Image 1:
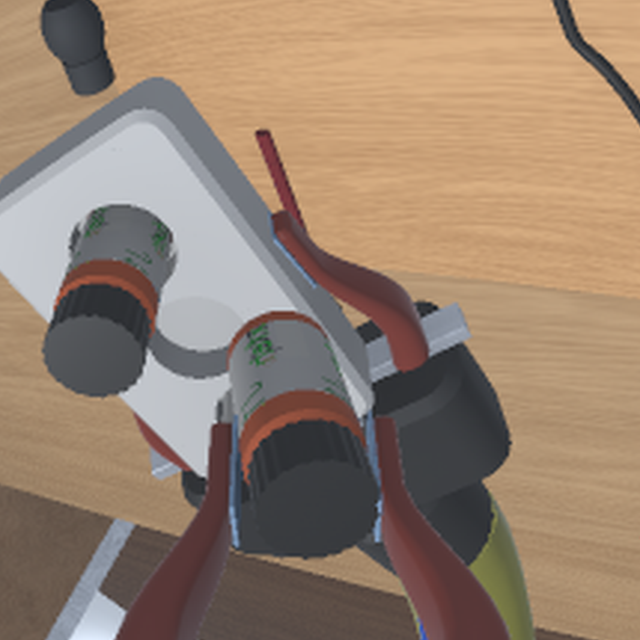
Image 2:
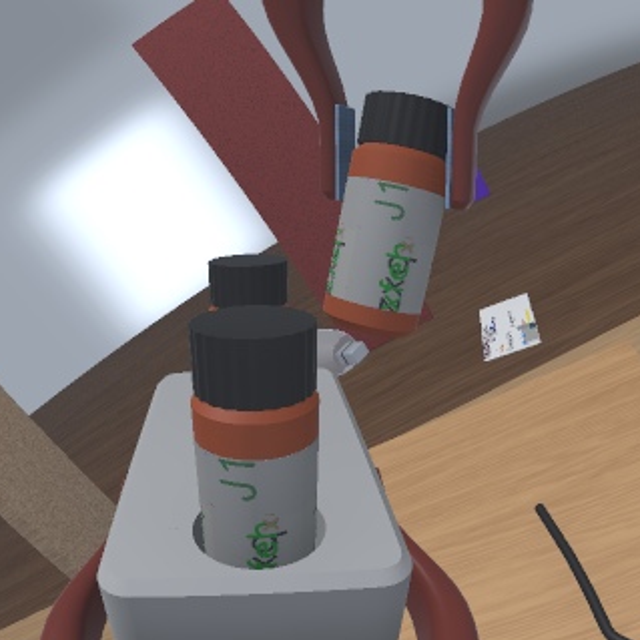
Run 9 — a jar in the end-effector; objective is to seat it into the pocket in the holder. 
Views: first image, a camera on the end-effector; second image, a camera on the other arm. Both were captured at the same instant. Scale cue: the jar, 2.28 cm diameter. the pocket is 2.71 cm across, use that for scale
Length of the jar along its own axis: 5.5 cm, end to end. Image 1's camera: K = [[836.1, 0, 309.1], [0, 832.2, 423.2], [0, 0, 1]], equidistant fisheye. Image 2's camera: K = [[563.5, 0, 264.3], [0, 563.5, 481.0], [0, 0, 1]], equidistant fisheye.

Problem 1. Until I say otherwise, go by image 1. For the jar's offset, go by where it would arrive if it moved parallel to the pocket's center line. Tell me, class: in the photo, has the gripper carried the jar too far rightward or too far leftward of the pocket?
It has carried it too far rightward.
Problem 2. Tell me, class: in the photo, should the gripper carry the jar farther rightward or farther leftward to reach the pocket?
It should carry it farther leftward.
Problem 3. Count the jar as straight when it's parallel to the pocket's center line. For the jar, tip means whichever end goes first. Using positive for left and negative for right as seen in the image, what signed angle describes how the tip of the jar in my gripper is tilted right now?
6.2°
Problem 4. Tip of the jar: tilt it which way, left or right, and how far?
6.2° to the right
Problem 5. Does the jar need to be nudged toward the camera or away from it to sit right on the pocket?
Away from it
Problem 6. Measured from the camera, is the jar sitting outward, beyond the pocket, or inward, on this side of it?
Inward
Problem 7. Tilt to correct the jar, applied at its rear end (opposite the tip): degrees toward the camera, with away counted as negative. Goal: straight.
-9.1°
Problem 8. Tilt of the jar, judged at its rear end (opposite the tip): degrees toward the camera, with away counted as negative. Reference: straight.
9.1°
